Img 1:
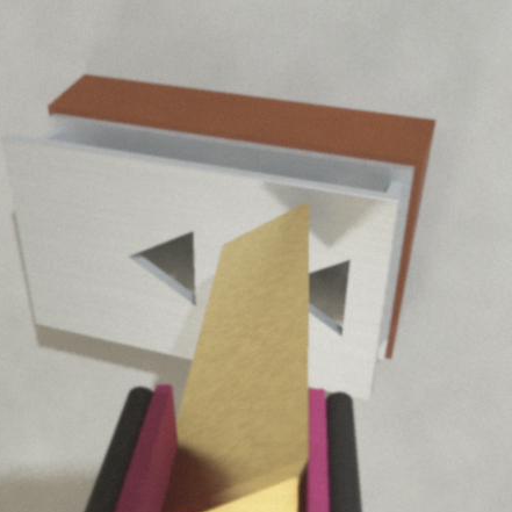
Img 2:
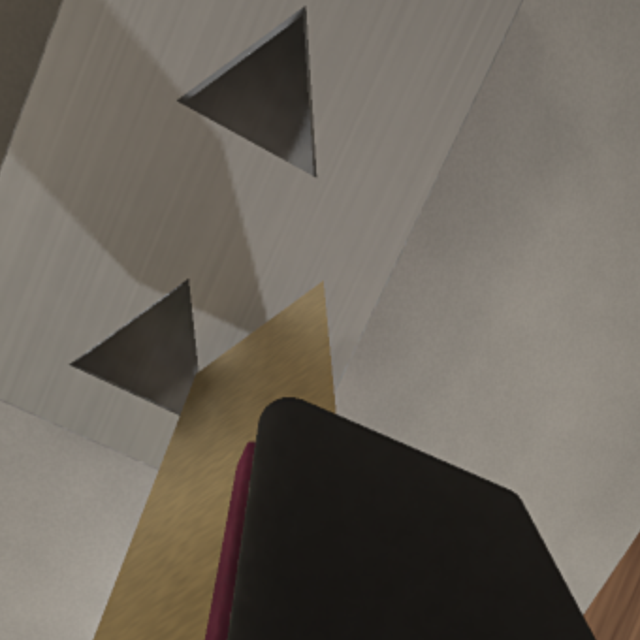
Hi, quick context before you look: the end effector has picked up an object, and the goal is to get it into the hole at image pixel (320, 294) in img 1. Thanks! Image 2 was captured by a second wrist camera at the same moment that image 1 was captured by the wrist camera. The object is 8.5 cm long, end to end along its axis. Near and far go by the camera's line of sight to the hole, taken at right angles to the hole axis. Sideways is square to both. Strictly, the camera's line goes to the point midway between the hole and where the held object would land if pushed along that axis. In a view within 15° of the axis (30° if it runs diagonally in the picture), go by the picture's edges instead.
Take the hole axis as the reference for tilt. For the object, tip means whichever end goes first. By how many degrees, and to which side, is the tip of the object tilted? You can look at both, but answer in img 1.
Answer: 14° to the left
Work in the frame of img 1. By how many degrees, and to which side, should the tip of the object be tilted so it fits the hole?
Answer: 14° to the right
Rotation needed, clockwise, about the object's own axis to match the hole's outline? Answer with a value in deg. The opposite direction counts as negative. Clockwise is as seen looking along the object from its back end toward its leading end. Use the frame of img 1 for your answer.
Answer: 2
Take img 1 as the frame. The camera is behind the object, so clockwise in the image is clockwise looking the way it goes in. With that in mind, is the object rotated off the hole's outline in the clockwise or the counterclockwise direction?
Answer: It's rotated off in the counterclockwise direction.
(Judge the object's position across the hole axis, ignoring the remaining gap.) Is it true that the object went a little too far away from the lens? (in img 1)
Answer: No
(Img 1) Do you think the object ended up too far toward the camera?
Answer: Yes
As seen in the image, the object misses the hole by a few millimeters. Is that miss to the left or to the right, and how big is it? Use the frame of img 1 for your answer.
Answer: To the left, 16 mm
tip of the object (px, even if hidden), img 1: x=279, y=243
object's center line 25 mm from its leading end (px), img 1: x=274, y=296
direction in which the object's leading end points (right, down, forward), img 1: [0.03, -0.52, 0.85]
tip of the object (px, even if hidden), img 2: x=285, y=362
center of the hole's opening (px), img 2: x=154, y=358
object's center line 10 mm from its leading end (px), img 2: x=283, y=383
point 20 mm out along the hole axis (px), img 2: x=143, y=363
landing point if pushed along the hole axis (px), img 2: x=279, y=359
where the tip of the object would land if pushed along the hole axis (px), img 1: x=293, y=225
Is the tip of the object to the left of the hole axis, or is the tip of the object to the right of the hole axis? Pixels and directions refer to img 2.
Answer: right
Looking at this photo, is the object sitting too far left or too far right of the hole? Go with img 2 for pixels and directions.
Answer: It's sitting too far right.
